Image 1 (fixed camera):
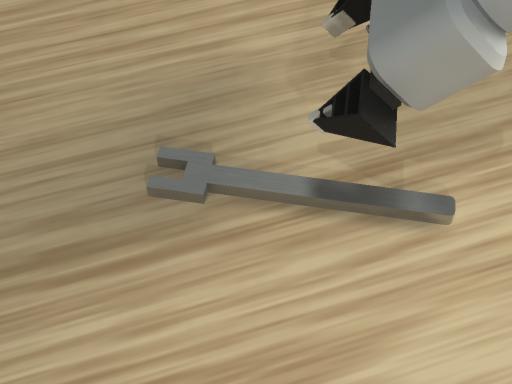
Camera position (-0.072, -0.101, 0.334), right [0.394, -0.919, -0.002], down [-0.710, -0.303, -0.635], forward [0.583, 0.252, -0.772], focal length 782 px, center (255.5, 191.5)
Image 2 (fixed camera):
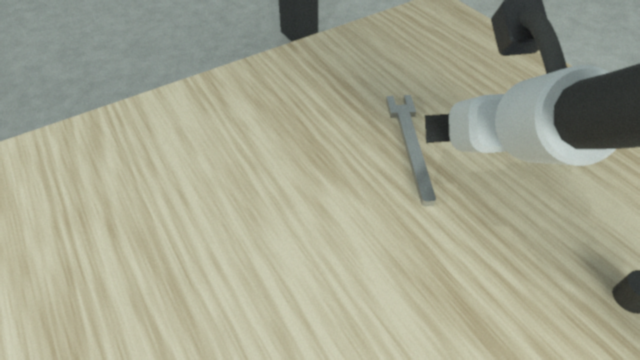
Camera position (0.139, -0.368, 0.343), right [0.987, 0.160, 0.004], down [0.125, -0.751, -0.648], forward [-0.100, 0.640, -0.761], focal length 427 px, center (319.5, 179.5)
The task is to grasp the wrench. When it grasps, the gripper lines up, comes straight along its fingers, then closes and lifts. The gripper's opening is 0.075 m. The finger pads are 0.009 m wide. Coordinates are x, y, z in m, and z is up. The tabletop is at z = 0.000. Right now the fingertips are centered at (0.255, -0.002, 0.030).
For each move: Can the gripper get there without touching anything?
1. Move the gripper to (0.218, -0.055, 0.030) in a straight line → Yes.
